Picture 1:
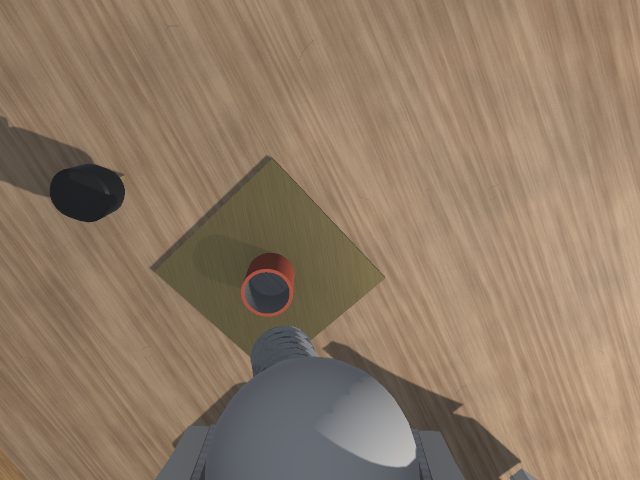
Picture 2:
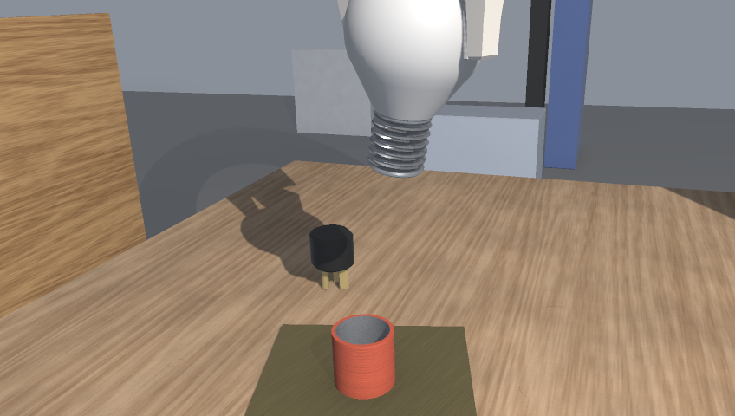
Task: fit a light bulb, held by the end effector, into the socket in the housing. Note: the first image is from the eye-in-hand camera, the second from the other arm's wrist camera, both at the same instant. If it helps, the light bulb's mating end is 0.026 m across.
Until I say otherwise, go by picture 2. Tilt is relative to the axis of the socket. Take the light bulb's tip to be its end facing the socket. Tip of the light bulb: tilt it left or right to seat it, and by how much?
Right by 8°
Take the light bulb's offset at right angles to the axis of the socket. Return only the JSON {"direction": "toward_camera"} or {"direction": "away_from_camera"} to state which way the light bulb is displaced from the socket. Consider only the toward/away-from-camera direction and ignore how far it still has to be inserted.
{"direction": "toward_camera"}
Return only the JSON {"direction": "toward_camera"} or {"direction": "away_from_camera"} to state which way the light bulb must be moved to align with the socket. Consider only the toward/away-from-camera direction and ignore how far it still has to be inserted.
{"direction": "away_from_camera"}
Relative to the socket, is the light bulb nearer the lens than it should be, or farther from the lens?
Nearer
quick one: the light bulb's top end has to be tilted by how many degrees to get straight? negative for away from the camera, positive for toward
-8°
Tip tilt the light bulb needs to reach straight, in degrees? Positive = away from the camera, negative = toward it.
-8°
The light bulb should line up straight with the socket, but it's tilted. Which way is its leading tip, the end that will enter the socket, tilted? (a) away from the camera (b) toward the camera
a
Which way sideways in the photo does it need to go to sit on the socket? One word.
left
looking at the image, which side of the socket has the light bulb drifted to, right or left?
right
